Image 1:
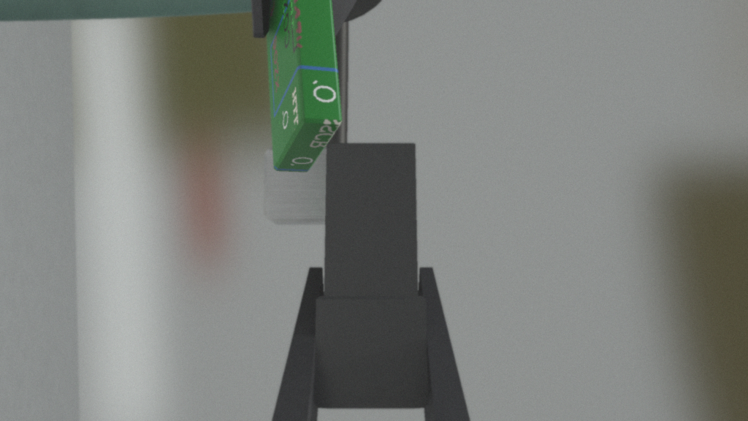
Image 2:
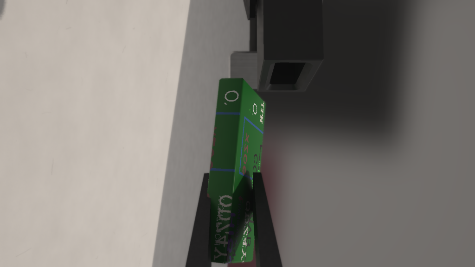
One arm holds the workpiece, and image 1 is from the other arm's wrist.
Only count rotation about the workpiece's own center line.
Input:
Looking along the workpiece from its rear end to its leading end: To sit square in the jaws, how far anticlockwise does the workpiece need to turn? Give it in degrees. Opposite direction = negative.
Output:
-19
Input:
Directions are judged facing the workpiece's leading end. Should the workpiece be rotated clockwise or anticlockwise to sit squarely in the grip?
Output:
anticlockwise
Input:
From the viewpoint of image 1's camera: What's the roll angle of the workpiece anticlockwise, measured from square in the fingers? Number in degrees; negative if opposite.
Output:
-19
